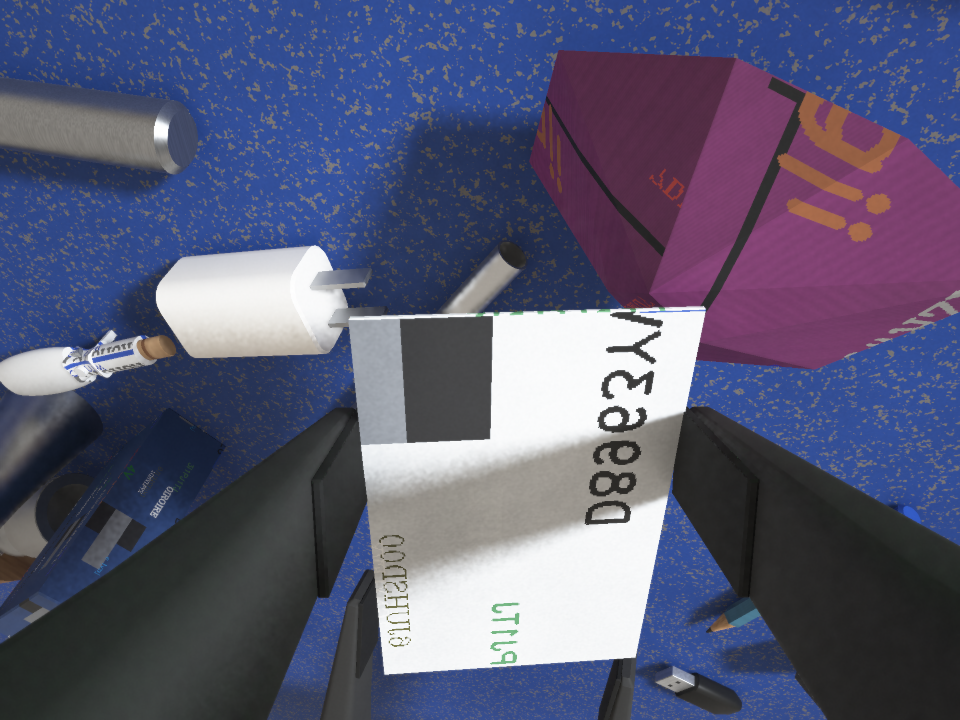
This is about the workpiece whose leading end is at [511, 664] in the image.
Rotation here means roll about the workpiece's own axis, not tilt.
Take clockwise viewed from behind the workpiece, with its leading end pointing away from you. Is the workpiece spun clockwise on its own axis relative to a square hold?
No
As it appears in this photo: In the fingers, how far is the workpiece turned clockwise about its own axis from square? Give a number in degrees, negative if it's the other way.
-5
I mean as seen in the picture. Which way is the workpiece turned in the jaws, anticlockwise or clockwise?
Anticlockwise
